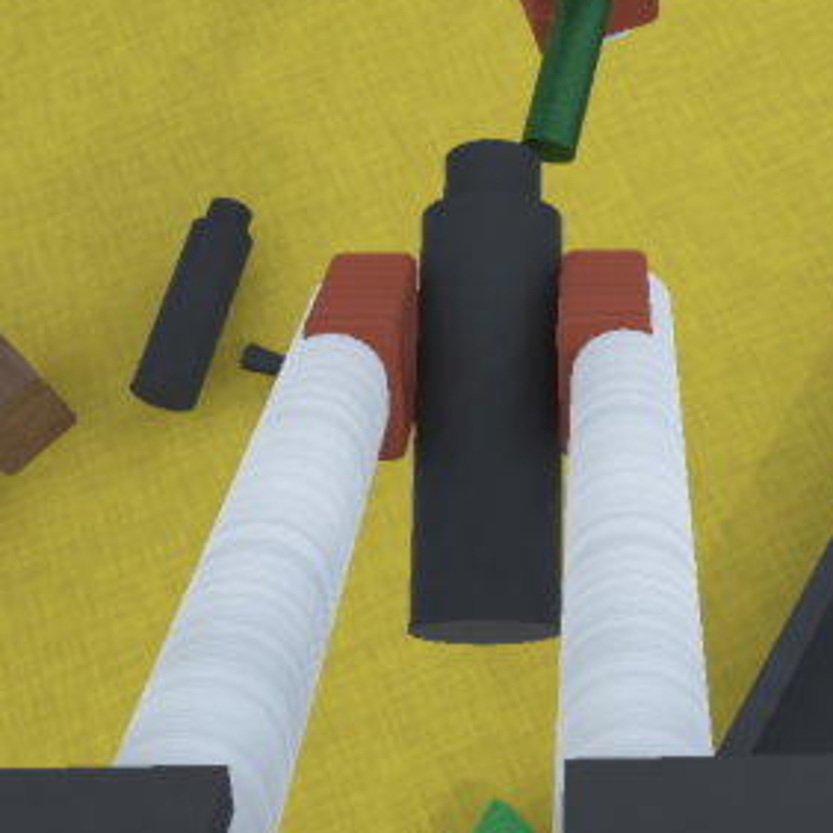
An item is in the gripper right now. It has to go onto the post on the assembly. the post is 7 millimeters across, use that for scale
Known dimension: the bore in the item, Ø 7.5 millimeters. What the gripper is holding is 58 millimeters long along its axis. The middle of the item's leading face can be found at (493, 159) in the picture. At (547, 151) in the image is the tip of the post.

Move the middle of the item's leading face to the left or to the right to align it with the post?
right
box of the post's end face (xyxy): [519, 138, 574, 164]
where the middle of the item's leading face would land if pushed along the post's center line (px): (497, 144)
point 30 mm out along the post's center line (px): (490, 379)
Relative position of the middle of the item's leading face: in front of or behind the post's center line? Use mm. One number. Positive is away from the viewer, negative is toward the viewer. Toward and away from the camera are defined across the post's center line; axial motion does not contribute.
1.7
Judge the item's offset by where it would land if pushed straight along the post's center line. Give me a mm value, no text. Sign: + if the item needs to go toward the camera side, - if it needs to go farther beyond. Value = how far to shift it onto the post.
1.7
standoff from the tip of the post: 2.1 mm
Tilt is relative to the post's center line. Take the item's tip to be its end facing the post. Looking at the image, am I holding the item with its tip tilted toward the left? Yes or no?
Yes
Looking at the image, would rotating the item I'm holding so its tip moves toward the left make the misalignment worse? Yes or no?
Yes
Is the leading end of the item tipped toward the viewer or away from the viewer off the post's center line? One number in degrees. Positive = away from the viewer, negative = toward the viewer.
3
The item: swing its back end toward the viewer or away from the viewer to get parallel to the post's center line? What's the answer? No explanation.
away
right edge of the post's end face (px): (574, 158)
